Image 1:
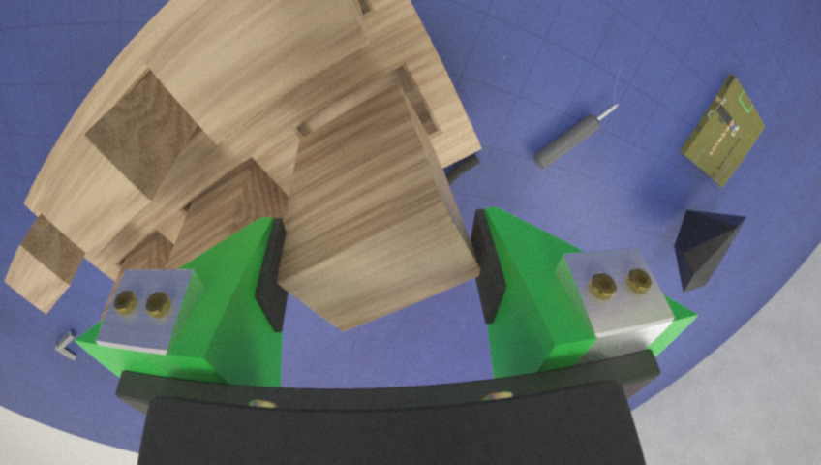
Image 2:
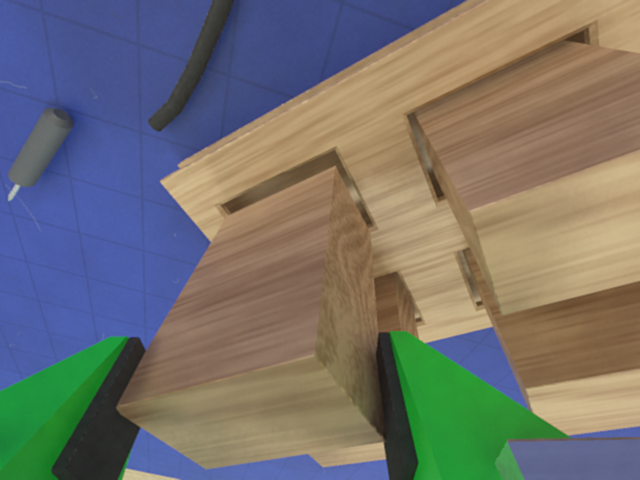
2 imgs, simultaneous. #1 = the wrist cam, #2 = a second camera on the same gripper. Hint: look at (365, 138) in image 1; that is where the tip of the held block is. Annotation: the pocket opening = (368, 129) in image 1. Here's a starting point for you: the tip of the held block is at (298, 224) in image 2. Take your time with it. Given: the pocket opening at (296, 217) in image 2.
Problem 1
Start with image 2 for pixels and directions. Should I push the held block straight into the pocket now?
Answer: Yes. It's lined up and straight, so push it straight in.

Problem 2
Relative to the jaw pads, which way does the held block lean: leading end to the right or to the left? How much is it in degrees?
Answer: 5.0° right

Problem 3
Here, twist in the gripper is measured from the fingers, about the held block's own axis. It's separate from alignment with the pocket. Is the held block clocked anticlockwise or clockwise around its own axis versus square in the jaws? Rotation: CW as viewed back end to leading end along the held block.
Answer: Anticlockwise
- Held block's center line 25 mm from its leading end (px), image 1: (370, 177)
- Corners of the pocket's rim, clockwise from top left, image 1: (295, 128), (403, 66), (439, 132), (340, 184)
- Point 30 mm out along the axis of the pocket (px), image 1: (374, 173)
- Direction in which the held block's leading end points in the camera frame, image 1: [-0.15, -0.67, 0.72]
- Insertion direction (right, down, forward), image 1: [-0.15, -0.67, 0.72]
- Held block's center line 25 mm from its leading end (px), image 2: (286, 273)
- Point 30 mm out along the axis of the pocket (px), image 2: (281, 274)
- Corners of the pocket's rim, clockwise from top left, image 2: (218, 206), (334, 151), (374, 228), (267, 268)
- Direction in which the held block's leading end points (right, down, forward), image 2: [0.08, -0.58, 0.81]
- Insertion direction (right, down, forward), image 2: [0.08, -0.58, 0.81]
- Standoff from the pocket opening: 6 mm
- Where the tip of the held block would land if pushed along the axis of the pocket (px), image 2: (300, 215)
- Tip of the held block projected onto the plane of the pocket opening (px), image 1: (364, 131)
